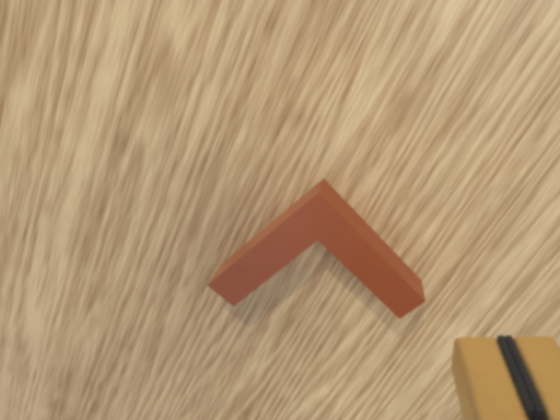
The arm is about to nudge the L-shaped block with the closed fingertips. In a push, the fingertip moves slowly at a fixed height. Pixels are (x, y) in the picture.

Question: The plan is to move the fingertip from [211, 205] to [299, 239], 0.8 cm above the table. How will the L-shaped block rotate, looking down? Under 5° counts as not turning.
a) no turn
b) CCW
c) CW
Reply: a
